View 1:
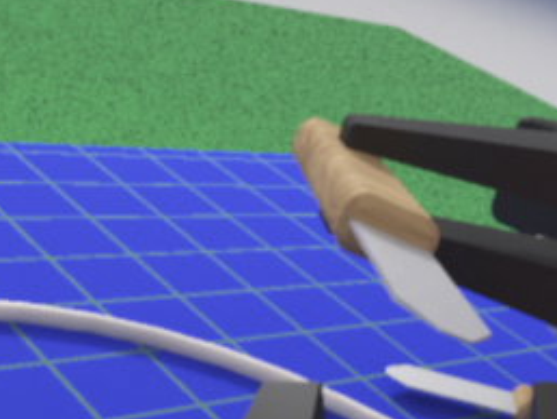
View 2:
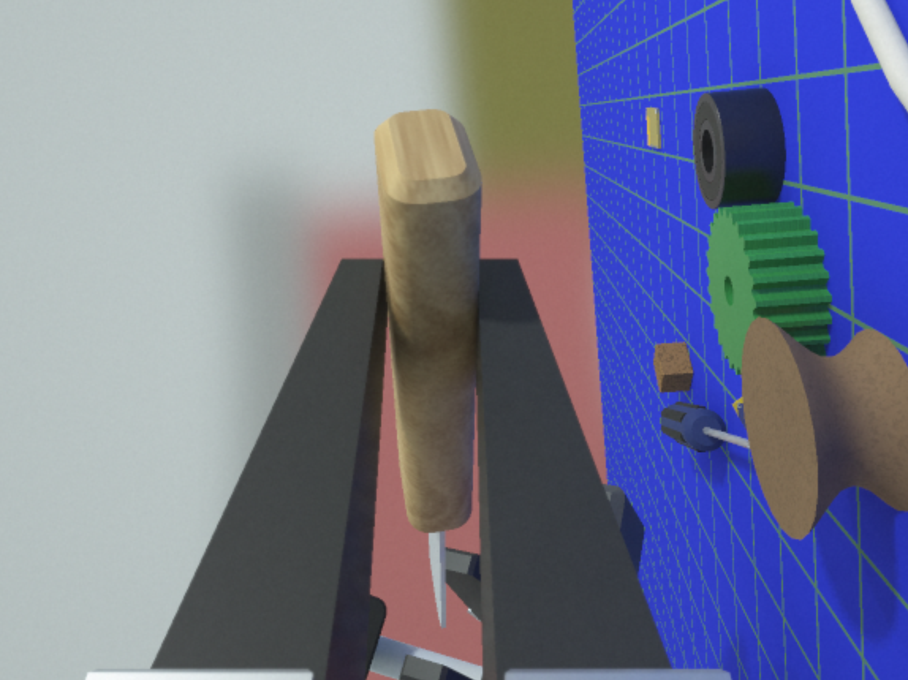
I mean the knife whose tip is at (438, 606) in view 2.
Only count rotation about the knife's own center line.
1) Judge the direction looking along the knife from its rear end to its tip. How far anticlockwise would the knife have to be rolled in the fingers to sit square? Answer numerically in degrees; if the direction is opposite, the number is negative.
-10
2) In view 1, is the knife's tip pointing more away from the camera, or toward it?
Toward
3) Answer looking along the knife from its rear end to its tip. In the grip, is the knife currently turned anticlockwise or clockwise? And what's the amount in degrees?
Anticlockwise, 10°
